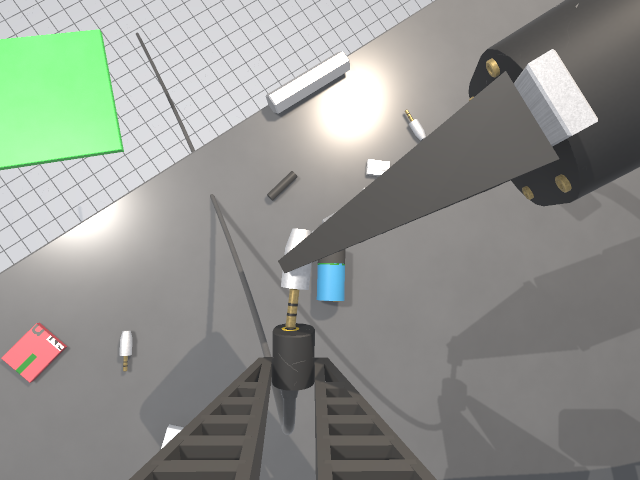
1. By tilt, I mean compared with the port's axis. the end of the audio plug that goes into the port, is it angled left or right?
left
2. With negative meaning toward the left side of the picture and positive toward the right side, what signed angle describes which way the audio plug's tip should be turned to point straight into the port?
+5.9°
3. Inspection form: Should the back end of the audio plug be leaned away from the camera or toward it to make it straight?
The back end should be leaned 5.7° toward the camera.
